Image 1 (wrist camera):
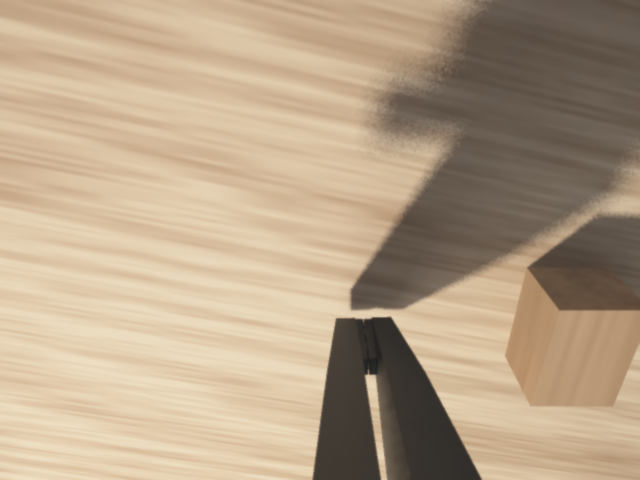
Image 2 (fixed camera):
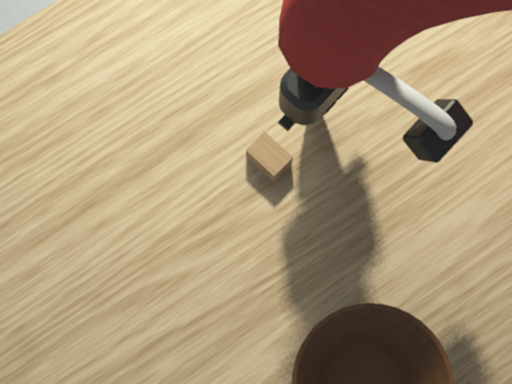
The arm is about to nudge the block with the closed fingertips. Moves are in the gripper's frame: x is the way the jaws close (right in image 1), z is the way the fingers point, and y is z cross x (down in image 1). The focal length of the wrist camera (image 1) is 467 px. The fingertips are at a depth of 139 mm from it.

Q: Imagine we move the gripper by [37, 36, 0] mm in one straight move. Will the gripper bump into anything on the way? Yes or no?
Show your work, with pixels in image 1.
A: Path of the gripper's tip: [363, 325] to [473, 409]
Height above the table: 6 mm to 6 mm
Nothing is in the way.
Answer: No
